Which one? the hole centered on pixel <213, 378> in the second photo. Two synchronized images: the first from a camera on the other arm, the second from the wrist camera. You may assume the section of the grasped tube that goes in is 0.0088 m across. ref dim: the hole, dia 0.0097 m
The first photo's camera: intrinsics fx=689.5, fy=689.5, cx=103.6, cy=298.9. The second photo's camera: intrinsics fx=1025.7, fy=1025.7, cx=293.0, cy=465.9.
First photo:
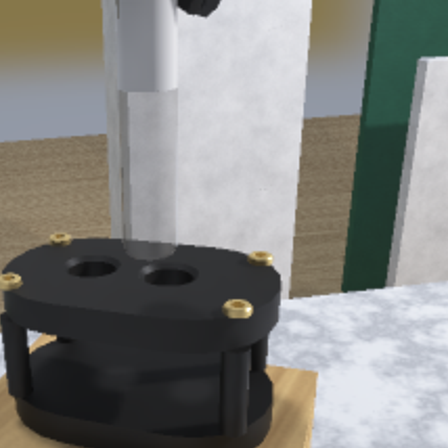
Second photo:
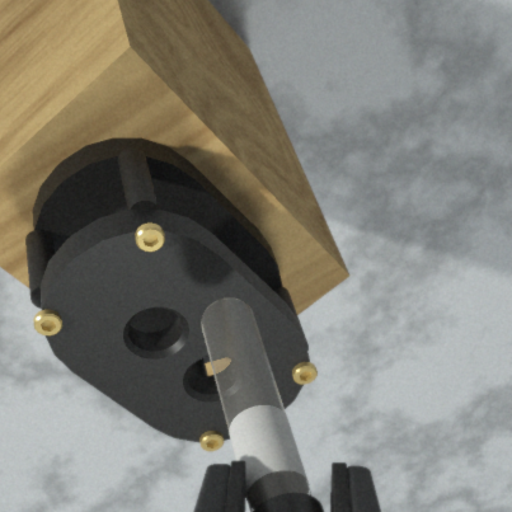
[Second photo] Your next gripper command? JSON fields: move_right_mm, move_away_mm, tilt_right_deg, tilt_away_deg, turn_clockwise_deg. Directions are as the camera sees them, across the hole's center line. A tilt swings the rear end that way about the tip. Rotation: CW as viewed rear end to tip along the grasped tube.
{"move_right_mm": -5.0, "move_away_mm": 21.7, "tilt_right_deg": 0, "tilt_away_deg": 0, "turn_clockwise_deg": 0}
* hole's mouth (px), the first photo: (91, 265)
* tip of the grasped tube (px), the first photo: (149, 251)
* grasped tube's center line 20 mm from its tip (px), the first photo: (147, 129)
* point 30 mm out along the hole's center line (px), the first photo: (83, 111)
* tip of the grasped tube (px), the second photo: (226, 317)
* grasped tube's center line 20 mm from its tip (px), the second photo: (250, 399)
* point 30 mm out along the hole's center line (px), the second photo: (245, 497)
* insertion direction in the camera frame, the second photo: [-0.22, -0.71, 0.66]
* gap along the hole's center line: 10.2 mm
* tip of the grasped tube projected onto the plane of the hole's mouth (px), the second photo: (215, 280)
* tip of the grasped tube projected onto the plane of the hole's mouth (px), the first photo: (150, 306)
